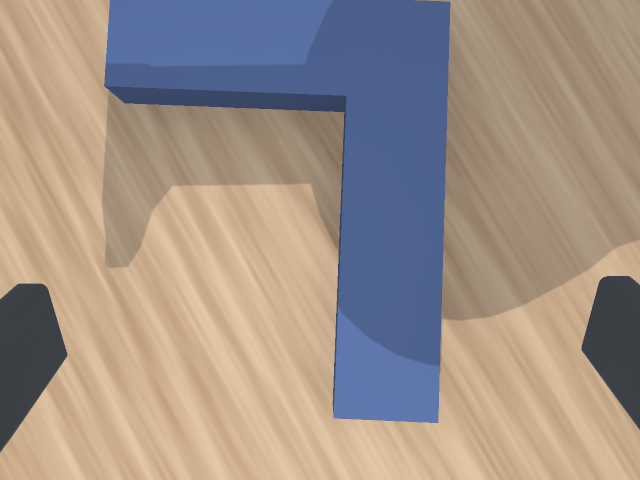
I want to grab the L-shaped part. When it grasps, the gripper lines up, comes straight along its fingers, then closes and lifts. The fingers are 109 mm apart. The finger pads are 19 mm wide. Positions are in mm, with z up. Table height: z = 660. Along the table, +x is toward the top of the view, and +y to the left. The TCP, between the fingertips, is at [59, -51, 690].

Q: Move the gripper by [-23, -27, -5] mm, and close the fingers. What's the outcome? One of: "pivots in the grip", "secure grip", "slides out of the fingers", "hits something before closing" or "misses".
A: misses
